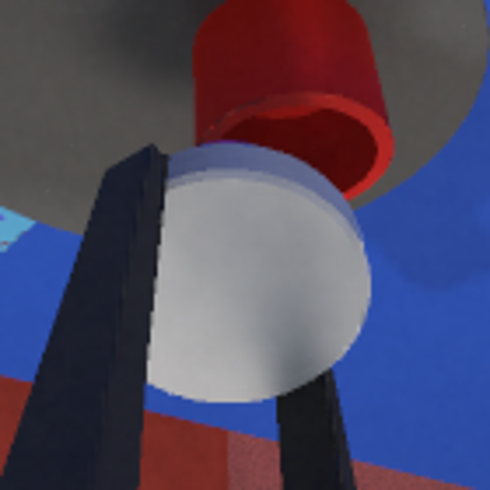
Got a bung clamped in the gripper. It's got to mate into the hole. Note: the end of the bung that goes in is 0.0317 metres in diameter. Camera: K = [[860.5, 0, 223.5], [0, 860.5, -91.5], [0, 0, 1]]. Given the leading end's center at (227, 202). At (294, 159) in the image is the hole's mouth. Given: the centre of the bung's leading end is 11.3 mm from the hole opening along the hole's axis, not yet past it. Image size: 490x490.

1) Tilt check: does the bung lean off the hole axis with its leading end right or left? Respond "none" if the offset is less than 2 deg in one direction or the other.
none
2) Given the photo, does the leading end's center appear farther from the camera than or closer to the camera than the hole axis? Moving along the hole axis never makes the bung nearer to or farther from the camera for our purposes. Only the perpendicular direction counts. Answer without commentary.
Closer
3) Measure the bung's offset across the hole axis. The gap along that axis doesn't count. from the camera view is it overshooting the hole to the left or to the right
to the left
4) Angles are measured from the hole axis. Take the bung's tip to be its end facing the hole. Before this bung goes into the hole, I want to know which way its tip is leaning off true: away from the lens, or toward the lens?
Away from the lens
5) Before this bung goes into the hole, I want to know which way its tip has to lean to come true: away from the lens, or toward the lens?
Toward the lens
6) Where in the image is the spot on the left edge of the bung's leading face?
(156, 208)
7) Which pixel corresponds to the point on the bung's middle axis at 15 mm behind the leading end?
(228, 260)
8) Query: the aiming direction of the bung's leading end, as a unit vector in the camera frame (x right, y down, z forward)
[0.00, -0.30, 0.95]
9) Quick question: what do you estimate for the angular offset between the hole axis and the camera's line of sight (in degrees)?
55
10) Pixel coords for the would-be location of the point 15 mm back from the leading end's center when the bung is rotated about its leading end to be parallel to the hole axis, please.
(231, 282)
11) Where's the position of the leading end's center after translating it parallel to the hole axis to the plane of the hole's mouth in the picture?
(225, 149)
